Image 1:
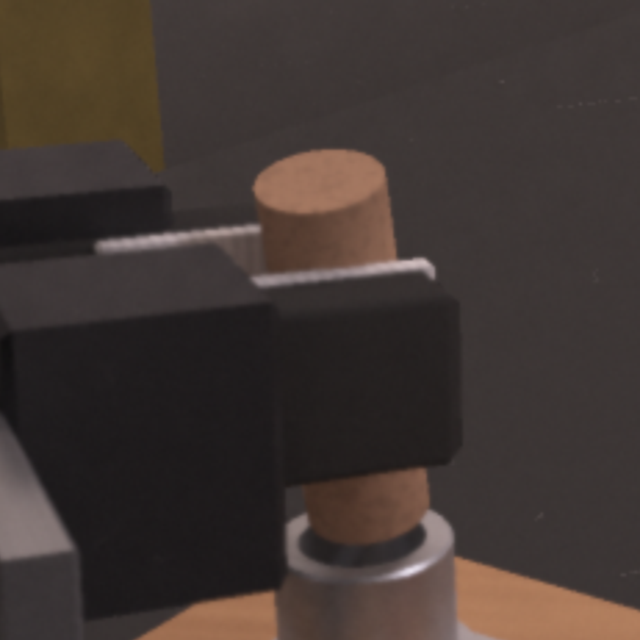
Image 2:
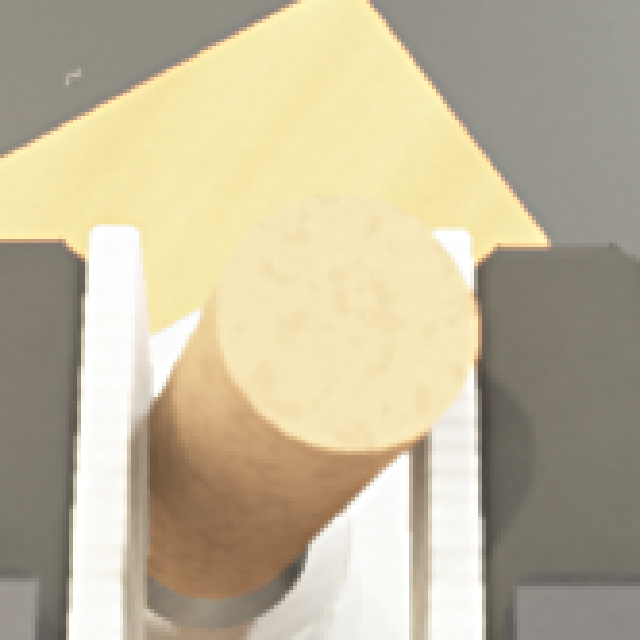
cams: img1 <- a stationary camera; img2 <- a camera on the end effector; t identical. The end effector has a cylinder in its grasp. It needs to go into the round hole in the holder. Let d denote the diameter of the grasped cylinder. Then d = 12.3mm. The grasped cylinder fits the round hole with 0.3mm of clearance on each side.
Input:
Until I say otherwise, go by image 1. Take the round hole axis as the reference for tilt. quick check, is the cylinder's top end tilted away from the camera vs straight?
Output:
no
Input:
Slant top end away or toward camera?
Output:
away
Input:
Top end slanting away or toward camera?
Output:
toward
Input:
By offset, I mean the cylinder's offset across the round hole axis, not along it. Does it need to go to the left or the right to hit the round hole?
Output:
left
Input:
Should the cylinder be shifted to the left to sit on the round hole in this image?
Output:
Yes
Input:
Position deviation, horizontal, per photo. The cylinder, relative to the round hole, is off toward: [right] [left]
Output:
Right
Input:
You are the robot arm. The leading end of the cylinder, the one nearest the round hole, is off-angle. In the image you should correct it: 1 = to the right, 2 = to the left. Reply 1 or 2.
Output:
2
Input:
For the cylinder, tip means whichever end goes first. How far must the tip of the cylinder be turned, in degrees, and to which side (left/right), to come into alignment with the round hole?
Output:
4 degrees, left
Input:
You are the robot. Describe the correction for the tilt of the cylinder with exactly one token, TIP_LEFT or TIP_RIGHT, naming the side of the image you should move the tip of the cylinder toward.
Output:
TIP_LEFT
